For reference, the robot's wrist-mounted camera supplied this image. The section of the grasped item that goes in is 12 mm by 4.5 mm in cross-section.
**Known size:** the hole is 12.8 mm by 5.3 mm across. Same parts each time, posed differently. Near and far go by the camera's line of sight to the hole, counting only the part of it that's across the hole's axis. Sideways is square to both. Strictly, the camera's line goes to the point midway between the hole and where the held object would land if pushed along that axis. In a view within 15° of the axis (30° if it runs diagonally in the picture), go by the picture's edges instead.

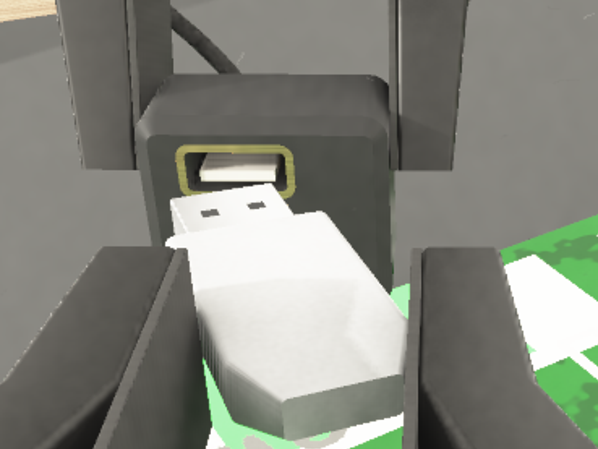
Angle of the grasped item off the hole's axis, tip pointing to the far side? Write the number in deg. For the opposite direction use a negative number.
10
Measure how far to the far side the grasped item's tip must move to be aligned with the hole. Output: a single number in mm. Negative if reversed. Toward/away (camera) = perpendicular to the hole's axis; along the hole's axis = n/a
2
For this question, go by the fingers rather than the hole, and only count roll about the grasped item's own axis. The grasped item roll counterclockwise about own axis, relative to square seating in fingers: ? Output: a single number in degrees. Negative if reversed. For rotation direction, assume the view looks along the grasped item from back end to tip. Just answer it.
0
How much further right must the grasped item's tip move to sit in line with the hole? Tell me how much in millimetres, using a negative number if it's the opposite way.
0
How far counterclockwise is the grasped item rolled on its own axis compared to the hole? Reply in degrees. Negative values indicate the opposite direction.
0
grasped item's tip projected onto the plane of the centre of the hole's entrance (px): (241, 159)

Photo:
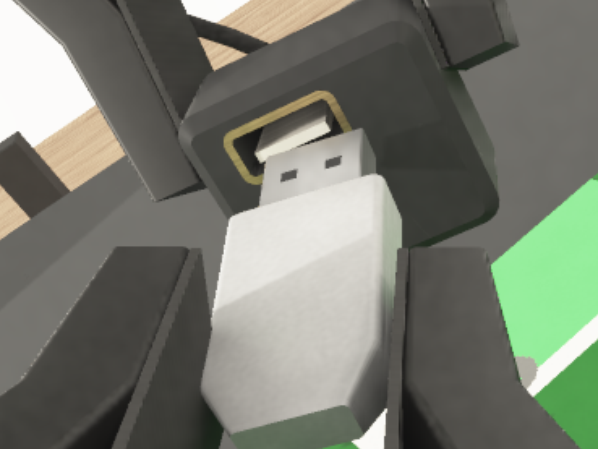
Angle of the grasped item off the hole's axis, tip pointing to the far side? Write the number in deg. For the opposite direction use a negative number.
-9
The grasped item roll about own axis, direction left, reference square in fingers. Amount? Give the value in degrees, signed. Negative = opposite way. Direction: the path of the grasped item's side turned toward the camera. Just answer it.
18
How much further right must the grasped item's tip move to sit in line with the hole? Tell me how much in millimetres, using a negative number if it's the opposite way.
-4
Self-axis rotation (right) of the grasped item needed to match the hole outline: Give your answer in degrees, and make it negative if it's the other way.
-7
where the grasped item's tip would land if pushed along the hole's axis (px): (324, 142)

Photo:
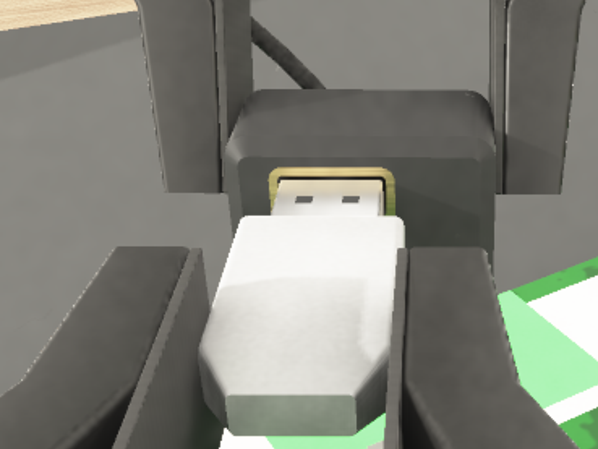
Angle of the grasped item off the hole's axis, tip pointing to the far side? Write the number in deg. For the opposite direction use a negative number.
0
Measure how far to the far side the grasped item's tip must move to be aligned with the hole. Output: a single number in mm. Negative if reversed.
0
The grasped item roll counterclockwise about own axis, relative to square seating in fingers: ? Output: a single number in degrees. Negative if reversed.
0
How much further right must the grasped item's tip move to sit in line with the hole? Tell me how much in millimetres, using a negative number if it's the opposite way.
0
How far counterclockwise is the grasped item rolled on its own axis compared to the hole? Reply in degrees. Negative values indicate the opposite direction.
0
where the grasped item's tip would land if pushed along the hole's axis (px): (332, 196)

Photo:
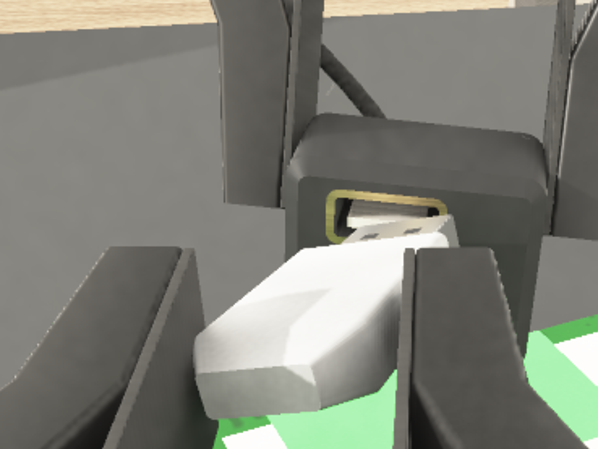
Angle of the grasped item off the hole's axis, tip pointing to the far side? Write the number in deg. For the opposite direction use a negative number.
4
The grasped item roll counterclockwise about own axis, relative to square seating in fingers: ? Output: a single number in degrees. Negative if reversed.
12
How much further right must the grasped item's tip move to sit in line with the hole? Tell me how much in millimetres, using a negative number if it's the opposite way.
-3
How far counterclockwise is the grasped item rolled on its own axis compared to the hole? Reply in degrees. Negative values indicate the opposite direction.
18
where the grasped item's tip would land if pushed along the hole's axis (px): (412, 225)

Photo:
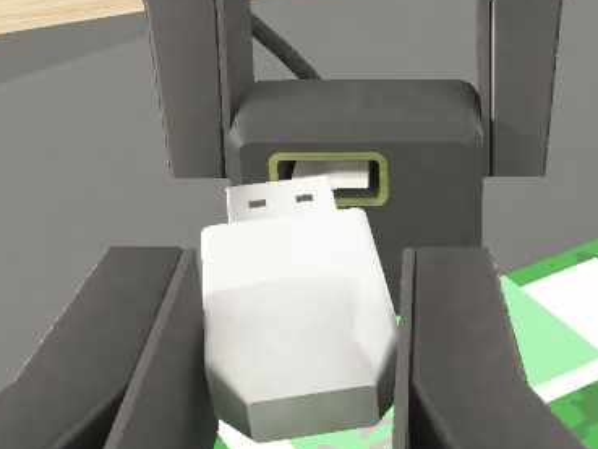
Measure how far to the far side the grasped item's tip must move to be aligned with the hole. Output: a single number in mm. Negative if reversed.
0
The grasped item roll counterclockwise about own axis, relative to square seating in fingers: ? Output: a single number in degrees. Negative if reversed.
3
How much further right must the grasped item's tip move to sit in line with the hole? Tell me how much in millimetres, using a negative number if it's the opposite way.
5
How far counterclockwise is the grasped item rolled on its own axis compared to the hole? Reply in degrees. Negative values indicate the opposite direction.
2
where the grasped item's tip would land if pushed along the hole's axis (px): (289, 165)

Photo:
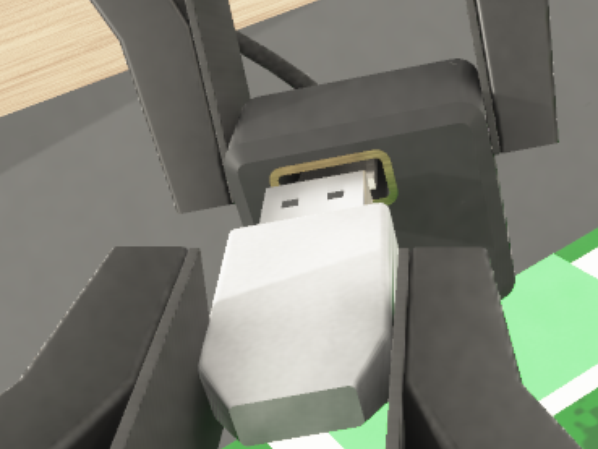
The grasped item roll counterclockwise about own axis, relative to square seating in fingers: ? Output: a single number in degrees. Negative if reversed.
10
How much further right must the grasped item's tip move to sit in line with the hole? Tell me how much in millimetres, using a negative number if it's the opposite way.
2
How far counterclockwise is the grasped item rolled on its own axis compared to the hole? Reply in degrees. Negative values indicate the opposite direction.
-1
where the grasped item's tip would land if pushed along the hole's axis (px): (321, 185)

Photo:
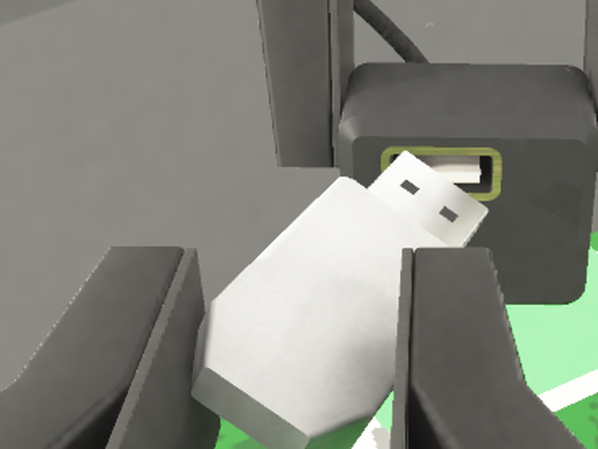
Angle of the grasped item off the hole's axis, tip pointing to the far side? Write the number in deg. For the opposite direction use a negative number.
1
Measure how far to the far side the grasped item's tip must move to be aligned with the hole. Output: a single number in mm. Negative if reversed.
2
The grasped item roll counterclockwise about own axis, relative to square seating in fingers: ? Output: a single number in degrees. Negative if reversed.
-28
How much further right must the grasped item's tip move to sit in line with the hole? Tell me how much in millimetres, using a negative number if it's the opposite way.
0
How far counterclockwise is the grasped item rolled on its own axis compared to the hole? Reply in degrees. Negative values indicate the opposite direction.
-27
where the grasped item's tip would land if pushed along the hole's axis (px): (441, 157)

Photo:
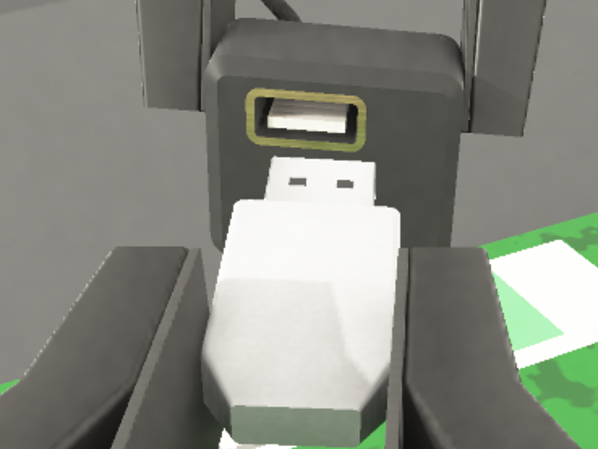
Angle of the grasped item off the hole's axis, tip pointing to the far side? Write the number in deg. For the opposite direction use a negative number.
-5
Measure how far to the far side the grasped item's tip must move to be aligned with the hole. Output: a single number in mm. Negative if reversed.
-1
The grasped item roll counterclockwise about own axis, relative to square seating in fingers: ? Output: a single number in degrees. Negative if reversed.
-4
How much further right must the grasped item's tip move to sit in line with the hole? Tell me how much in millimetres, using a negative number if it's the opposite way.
-4
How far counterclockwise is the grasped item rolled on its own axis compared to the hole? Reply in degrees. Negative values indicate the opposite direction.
0
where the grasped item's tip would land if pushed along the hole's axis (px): (332, 137)
